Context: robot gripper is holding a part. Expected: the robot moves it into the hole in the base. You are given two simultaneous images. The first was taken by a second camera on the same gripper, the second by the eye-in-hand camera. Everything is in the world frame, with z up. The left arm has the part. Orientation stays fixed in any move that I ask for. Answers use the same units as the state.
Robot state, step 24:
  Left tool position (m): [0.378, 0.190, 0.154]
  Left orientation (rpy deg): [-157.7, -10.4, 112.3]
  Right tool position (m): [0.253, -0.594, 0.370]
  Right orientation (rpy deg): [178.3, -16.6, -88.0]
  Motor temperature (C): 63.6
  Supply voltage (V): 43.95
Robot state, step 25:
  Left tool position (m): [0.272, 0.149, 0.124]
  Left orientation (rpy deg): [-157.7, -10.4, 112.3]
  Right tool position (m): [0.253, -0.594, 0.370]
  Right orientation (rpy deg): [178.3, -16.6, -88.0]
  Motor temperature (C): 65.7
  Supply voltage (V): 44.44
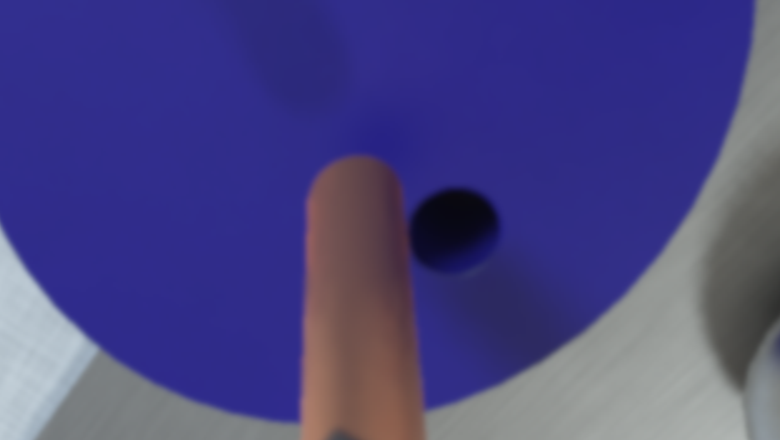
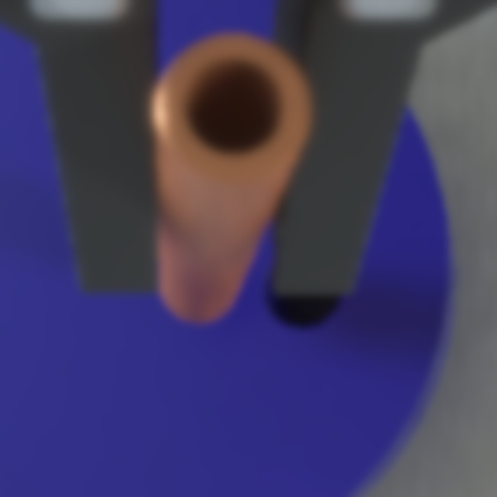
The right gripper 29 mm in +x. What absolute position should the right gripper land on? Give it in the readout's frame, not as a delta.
[0.282, -0.594, 0.370]
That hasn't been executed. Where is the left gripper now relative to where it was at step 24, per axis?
[-0.106, -0.041, -0.030]
